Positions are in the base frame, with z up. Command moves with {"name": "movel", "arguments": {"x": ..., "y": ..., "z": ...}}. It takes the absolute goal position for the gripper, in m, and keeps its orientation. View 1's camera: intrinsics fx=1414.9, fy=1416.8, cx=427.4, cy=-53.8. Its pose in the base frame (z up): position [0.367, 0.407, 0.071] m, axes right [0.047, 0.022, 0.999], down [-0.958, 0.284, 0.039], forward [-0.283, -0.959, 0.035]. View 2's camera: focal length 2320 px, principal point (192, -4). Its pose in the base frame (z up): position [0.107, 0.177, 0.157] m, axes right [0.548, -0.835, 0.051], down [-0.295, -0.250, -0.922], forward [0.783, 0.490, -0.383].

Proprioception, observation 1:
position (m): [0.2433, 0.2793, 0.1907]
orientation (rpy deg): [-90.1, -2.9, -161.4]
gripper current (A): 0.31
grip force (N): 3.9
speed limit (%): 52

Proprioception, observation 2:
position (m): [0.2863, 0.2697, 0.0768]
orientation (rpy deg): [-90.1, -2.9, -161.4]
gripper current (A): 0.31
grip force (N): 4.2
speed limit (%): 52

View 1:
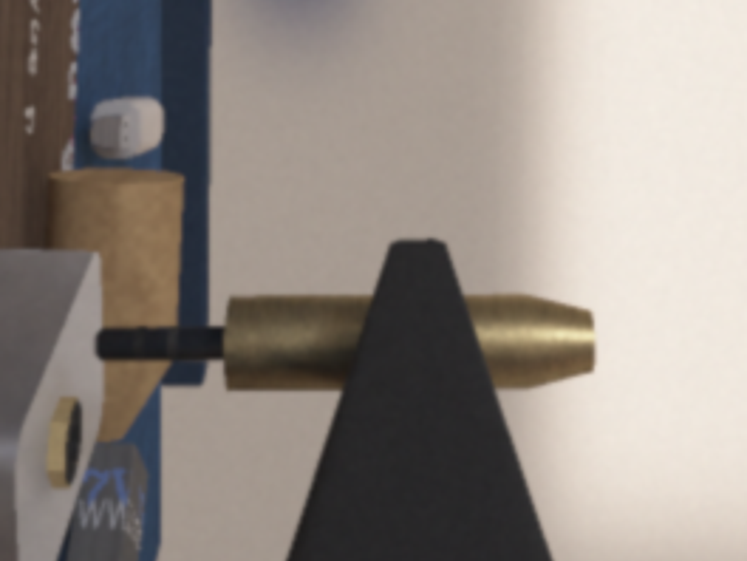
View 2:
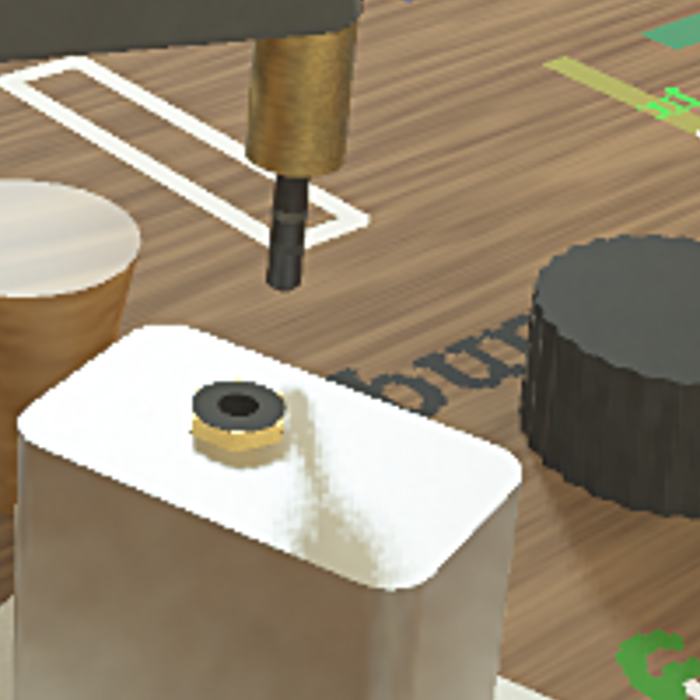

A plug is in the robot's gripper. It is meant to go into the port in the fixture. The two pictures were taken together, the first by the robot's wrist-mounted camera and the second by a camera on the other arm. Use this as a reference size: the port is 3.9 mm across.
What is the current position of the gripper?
[0.2863, 0.2697, 0.0768]

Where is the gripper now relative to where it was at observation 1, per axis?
[0.0430, -0.0096, -0.1139]

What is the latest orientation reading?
[-90.1, -2.9, -161.4]
